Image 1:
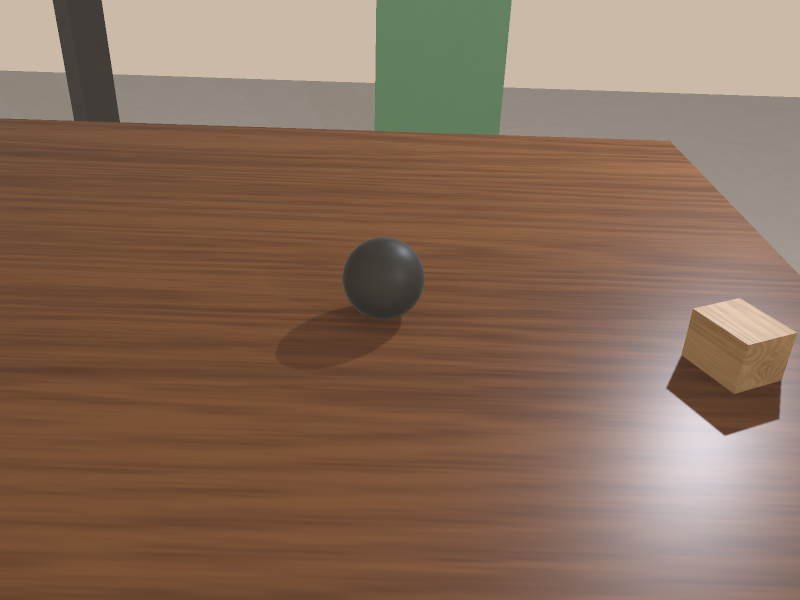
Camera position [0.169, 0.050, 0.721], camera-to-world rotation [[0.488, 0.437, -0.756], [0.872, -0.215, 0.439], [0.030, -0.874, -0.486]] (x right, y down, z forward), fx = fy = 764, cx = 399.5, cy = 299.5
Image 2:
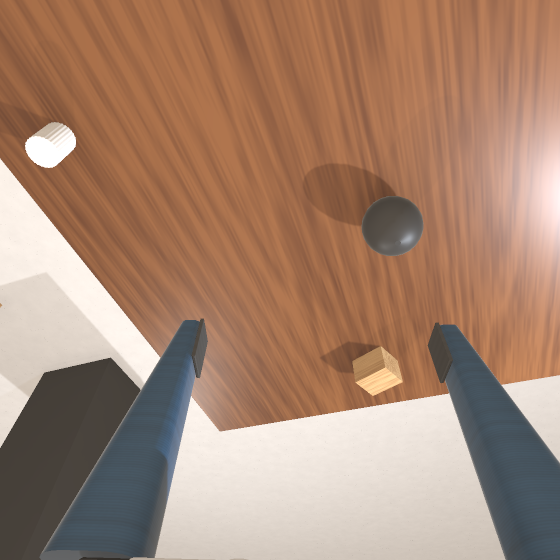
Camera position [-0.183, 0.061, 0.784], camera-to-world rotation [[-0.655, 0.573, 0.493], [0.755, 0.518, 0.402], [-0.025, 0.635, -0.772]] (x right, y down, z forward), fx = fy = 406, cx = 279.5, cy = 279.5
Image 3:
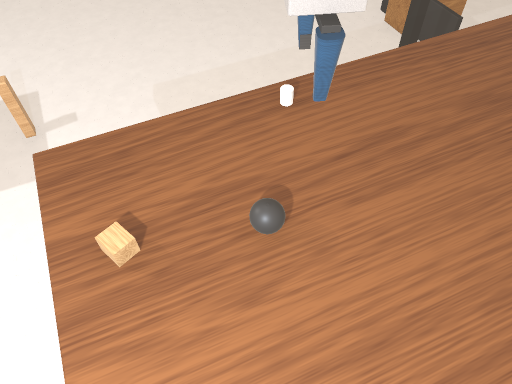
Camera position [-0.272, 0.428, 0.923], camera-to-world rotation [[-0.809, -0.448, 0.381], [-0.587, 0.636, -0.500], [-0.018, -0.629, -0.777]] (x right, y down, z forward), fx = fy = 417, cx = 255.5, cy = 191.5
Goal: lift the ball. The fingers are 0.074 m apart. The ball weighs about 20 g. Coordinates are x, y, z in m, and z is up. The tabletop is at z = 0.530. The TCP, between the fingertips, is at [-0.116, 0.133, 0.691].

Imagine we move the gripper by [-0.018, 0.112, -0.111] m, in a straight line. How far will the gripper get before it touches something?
All the way

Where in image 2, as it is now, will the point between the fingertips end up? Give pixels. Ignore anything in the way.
[458, 271]

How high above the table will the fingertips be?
0.051 m

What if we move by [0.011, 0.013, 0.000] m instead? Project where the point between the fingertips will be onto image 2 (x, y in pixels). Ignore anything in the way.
[323, 364]

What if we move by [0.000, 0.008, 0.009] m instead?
[337, 364]
